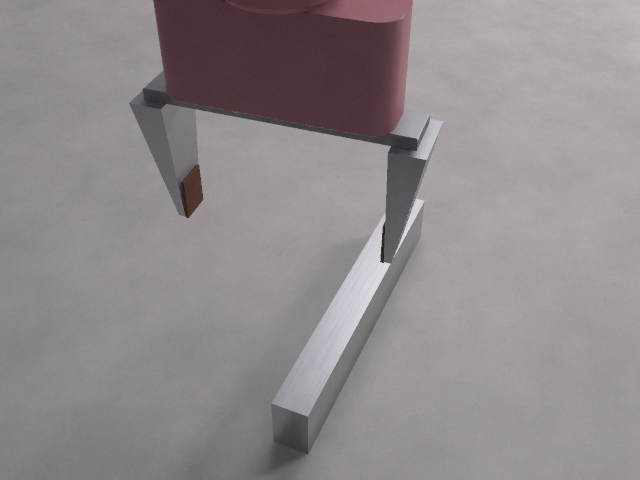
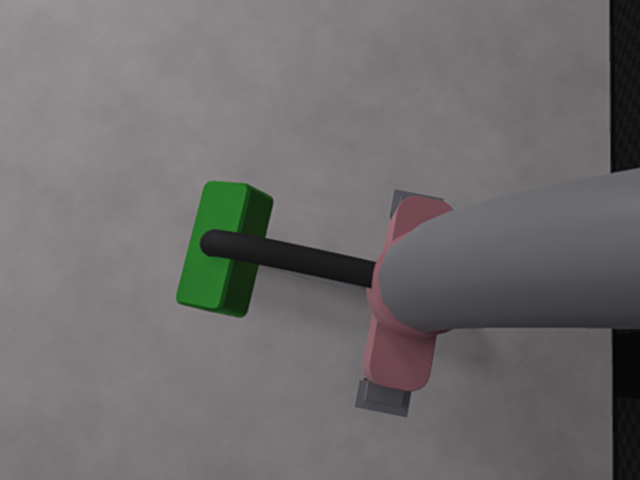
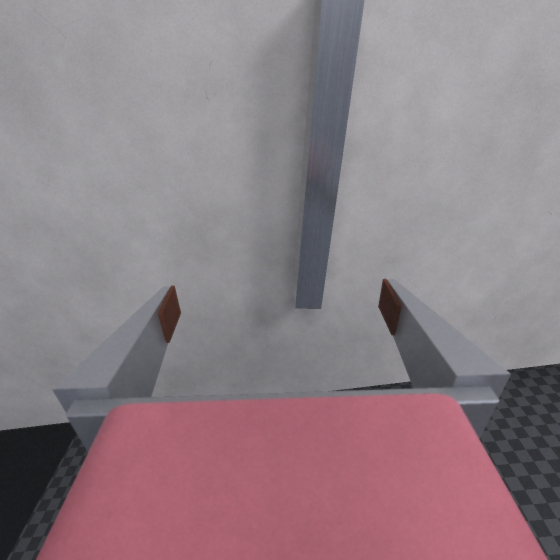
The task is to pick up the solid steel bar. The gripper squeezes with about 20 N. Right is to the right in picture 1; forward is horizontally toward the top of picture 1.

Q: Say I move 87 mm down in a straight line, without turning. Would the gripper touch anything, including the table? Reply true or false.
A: false
